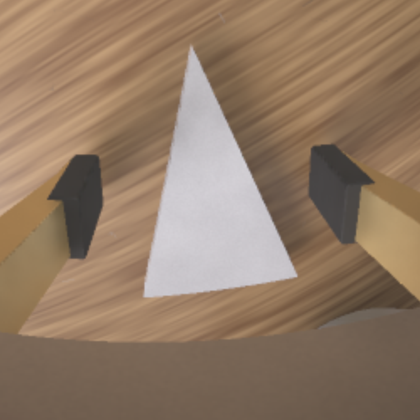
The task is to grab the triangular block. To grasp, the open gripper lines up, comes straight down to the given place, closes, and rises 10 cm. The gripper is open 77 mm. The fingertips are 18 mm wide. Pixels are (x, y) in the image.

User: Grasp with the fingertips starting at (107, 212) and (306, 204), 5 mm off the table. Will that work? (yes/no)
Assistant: yes
